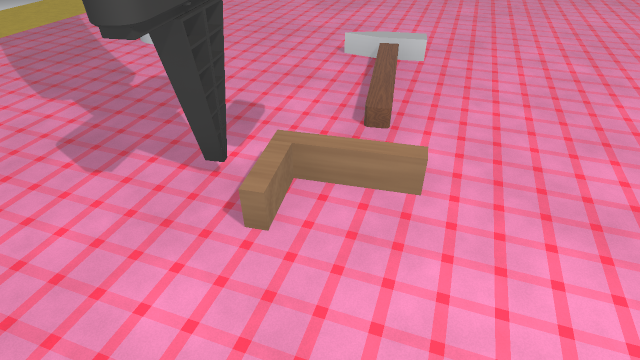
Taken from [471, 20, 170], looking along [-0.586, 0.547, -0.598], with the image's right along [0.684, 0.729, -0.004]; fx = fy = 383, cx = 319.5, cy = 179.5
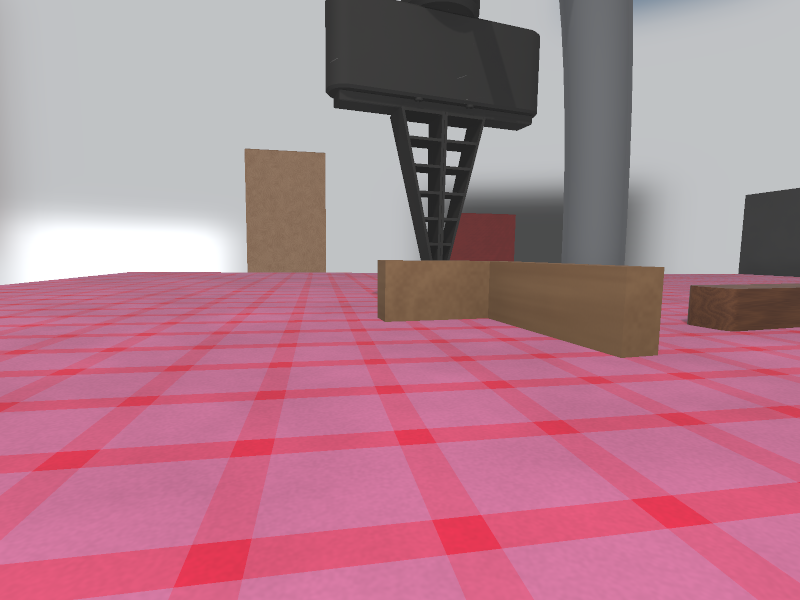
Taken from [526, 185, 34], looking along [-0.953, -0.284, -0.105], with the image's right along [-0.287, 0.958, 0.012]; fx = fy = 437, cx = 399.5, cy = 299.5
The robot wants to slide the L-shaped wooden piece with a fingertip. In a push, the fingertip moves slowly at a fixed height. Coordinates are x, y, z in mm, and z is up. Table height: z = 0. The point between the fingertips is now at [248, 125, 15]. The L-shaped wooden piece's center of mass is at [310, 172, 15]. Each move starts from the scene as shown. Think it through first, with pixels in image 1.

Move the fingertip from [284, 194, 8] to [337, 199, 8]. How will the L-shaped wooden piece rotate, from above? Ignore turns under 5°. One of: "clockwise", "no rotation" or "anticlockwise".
Center of mass: [321, 168]
Path: [319, 151] to [375, 177]
Looking along the push, its line passes 24 mm left of the center of mass.
Pushing on the left turns it clockwise.
Answer: clockwise

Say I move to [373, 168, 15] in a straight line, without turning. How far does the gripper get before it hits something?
Path of the gripper's tip: [216, 158] to [388, 215]
Height above the table: 15 mm to 15 mm
After 33 mm, a finger hits the L-shaped wooden piece at [258, 158].
Answer: About 33 mm

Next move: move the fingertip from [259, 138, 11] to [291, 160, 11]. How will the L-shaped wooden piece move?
Center of mass: [321, 168]
Path: [241, 162] to [291, 168]
The line of the push goes through the center of mass.
That leaves almost no lever to turn it.
Answer: It slides along with almost no turn.
